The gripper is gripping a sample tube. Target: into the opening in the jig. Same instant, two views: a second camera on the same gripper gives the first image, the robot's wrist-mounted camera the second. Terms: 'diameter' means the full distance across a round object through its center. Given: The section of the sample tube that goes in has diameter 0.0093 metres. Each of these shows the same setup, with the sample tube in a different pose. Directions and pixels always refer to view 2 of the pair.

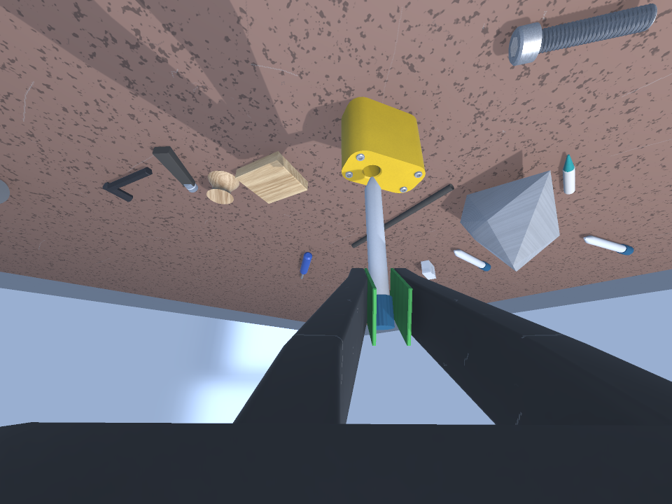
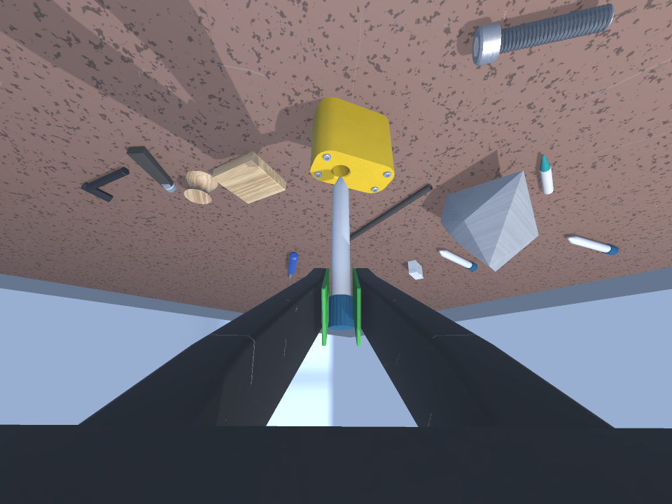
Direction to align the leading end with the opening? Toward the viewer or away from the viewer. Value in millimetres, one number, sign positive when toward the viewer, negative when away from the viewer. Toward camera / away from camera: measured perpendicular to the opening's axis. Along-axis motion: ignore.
0

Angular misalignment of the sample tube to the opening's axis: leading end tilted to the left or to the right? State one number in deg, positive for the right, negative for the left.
0.0

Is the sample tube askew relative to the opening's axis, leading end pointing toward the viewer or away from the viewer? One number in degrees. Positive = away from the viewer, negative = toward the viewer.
0.0
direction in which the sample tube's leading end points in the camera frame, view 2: [0.00, -0.91, 0.42]

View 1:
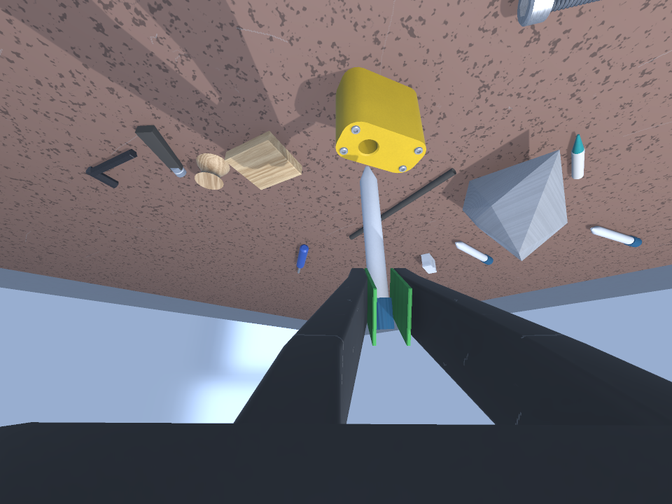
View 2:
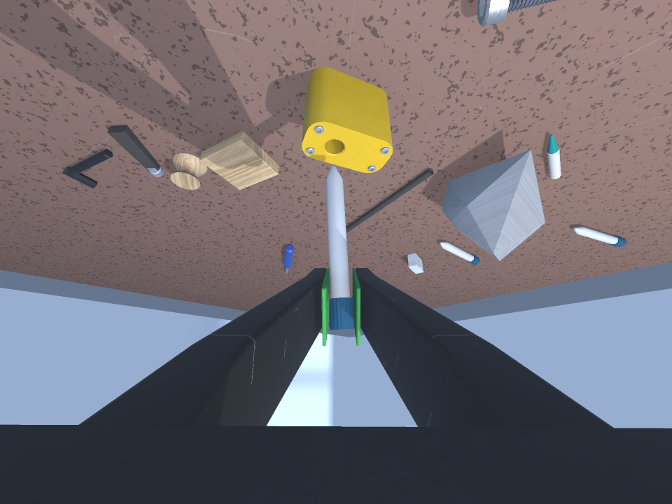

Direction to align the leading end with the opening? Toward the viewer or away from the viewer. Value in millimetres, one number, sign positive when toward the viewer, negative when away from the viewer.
5

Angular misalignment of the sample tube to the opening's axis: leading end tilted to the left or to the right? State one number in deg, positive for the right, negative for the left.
-3.1

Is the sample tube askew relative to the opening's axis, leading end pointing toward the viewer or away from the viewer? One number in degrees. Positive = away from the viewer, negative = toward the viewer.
-9.1
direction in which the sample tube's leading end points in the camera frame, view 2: [-0.05, -0.96, 0.27]

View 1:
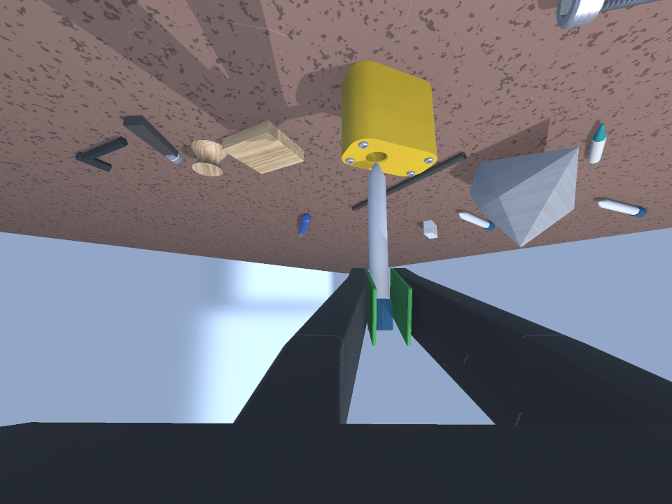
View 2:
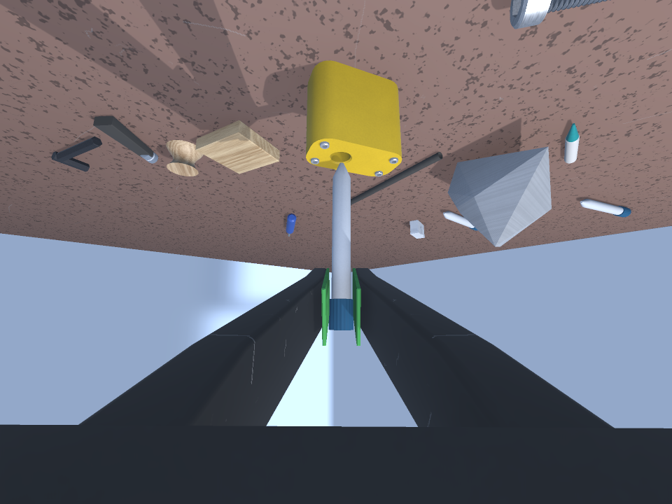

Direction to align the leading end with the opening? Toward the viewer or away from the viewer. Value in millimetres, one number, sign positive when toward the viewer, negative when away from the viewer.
5

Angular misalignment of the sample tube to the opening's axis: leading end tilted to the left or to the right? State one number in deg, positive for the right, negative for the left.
0.5

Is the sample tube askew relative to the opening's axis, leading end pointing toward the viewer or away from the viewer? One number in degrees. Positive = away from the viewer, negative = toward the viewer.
0.9
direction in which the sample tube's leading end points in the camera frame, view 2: [0.01, -0.98, 0.22]
